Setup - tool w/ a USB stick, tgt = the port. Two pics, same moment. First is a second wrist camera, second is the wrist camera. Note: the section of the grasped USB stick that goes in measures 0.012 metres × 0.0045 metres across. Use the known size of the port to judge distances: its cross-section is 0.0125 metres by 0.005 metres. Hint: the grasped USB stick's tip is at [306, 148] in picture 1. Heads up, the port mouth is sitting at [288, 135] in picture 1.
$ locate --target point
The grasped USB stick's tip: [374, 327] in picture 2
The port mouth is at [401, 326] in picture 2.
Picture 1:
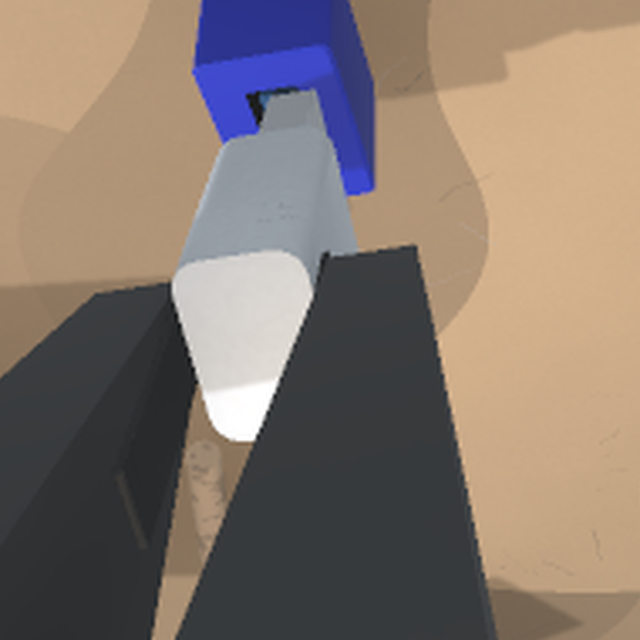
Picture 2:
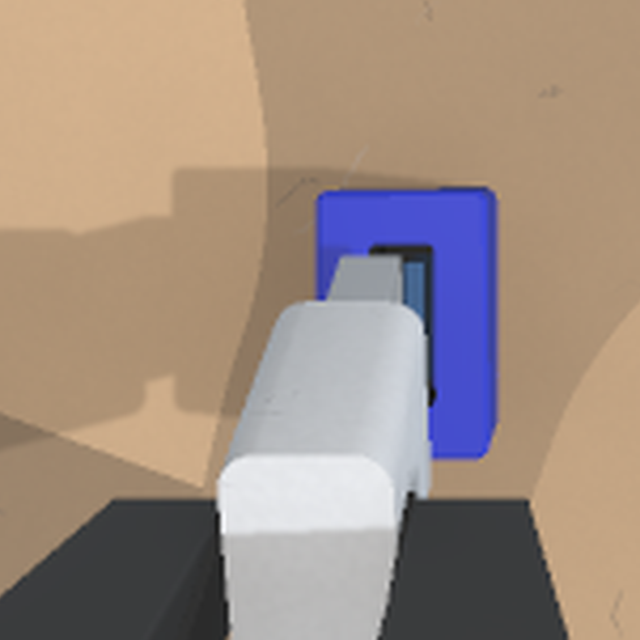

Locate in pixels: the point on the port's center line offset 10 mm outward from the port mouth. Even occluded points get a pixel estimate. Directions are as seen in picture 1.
[284, 214]
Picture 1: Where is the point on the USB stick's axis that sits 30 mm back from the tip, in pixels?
[263, 328]
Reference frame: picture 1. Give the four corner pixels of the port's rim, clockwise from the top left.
[244, 93], [297, 84], [329, 174], [279, 182]
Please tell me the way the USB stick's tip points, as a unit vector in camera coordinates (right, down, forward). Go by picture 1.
[0.00, -0.39, 0.92]
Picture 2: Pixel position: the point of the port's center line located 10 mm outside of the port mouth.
[387, 339]
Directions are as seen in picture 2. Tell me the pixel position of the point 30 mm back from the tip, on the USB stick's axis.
[318, 549]
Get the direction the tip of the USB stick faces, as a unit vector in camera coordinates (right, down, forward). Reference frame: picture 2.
[0.00, -0.39, 0.92]
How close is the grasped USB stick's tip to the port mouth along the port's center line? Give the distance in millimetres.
2 mm
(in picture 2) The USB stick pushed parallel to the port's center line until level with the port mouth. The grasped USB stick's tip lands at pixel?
[377, 325]
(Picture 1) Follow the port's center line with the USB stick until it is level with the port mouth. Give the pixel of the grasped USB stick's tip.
[307, 132]
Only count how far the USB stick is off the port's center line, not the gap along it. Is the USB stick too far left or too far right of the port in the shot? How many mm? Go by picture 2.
Left, 2 mm
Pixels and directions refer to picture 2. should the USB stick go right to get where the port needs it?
yes
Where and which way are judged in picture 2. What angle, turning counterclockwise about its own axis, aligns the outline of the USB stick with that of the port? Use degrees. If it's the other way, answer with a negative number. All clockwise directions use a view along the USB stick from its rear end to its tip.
0
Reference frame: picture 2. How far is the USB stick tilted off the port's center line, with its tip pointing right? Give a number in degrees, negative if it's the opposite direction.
0
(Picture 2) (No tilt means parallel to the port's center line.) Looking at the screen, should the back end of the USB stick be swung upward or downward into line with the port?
upward
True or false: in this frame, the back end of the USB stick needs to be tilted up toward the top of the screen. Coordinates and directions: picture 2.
True
